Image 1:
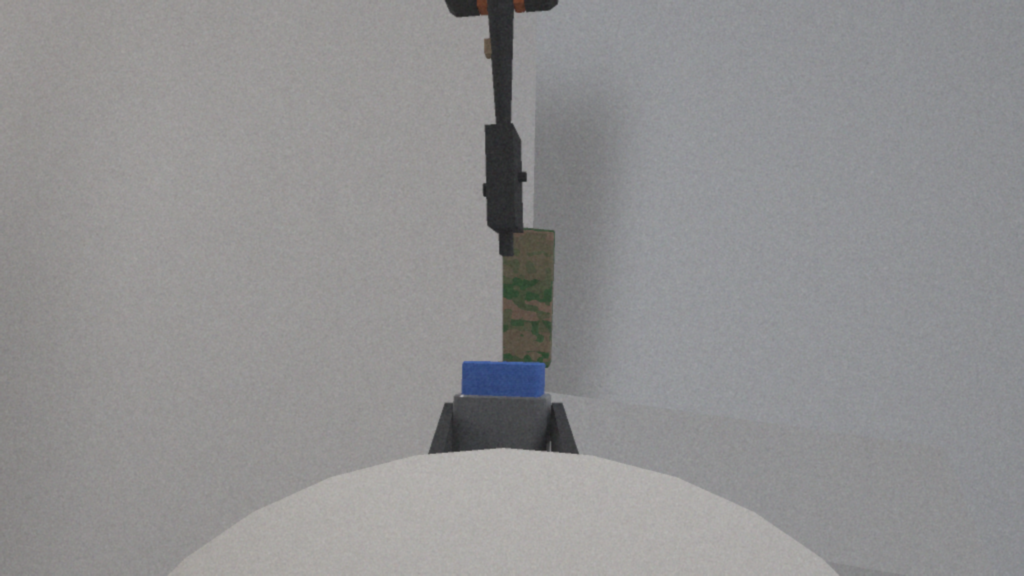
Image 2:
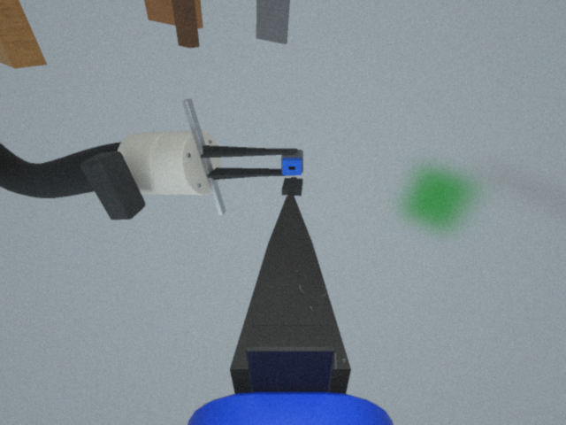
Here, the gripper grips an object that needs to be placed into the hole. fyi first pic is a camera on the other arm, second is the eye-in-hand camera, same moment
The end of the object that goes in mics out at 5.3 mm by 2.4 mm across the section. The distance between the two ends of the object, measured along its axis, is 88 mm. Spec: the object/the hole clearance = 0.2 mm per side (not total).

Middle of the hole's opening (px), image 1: (505, 361)
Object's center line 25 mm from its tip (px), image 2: (291, 191)
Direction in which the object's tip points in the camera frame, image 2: [0.09, -0.51, 0.86]
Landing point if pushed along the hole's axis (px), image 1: (503, 361)
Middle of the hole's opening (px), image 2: (291, 168)

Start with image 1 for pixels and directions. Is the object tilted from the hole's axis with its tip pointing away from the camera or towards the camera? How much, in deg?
Away, 2.3°

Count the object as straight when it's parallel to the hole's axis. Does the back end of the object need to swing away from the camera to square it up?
Yes
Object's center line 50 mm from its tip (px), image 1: (501, 20)
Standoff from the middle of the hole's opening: 22 mm
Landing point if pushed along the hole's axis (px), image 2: (295, 167)

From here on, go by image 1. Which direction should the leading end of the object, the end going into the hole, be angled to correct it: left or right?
left

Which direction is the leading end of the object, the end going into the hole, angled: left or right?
right
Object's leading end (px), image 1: (506, 255)
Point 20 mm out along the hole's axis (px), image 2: (290, 178)
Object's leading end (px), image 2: (294, 178)
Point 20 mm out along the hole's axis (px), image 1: (508, 264)

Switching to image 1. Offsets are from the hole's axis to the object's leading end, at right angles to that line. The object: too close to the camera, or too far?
Too far

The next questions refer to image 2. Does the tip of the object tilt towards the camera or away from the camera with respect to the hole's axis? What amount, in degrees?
Away, 2.5°

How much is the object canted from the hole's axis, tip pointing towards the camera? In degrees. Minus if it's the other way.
-2.5

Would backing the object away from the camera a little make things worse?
No

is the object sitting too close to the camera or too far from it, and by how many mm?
too close to the camera, 1 mm
